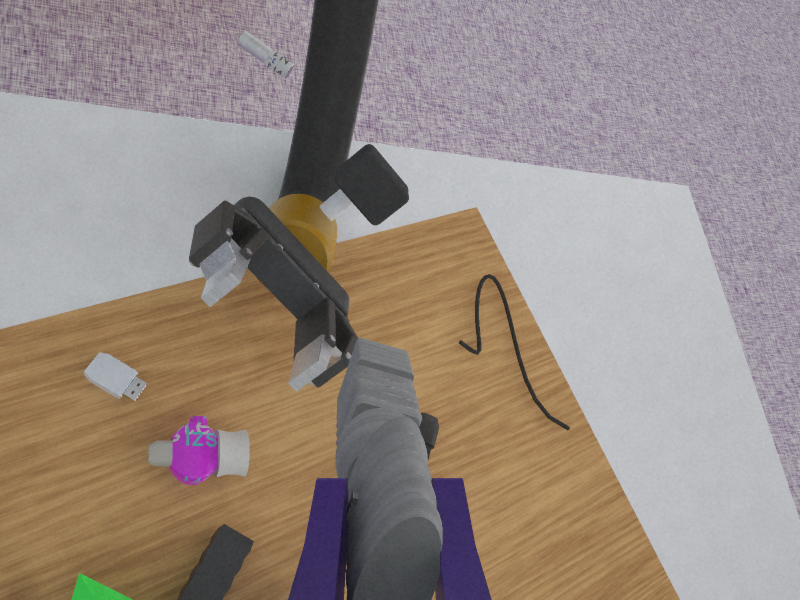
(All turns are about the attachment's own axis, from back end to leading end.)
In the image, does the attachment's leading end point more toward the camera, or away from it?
Away

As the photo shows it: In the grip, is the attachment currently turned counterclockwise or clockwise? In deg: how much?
Clockwise, 18°

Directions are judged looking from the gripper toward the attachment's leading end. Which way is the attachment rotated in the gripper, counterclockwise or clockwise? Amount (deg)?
Clockwise, 18°
